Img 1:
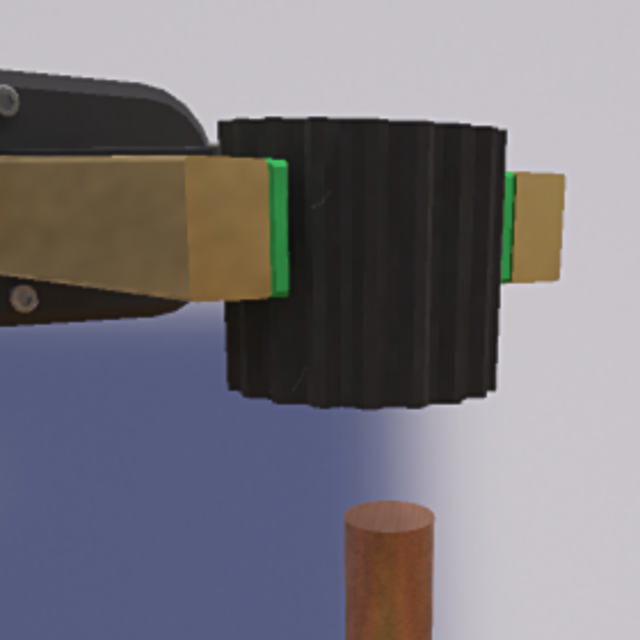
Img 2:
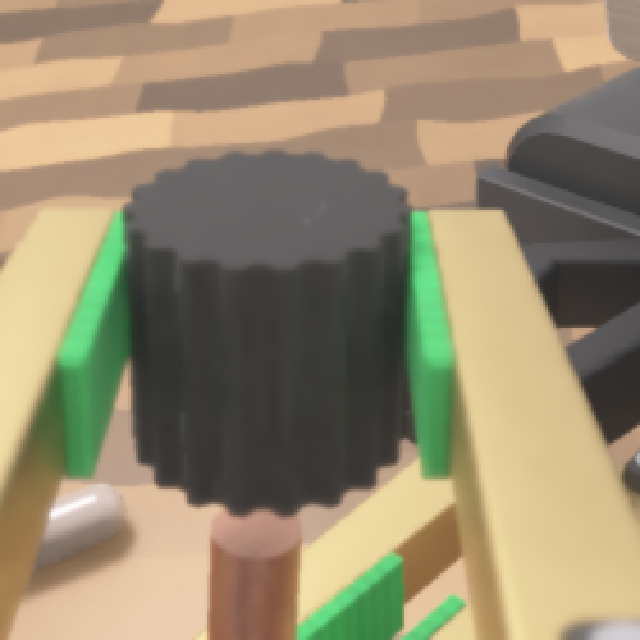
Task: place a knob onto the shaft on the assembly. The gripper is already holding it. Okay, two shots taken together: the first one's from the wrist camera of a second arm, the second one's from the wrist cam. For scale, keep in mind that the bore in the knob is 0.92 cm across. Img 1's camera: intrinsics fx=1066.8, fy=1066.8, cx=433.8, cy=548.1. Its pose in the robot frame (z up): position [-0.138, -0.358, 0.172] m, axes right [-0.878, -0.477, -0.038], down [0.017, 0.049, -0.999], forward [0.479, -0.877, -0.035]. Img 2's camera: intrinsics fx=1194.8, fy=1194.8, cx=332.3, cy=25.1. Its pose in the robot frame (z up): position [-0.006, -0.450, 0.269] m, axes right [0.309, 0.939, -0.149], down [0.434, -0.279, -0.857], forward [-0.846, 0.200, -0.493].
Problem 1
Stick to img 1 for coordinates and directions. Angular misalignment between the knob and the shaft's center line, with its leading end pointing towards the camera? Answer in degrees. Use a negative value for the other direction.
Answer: 3.7
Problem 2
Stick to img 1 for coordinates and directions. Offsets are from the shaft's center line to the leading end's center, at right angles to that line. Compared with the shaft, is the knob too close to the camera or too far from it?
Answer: Too far
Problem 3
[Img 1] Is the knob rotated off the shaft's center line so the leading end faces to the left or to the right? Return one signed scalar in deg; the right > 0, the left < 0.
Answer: -0.4
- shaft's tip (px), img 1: (389, 515)
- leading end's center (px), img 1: (362, 384)
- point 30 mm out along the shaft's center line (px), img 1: (390, 190)
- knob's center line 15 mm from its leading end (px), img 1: (362, 217)
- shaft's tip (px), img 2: (256, 528)
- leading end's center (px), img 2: (270, 427)
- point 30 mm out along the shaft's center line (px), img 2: (269, 238)
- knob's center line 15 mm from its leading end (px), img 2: (268, 280)
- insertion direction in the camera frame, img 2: [-0.05, 0.97, 0.23]
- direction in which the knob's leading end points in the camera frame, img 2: [0.00, 0.96, 0.27]
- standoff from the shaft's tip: 1.26 cm
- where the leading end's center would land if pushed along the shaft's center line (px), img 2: (265, 547)
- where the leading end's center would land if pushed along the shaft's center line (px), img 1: (363, 510)
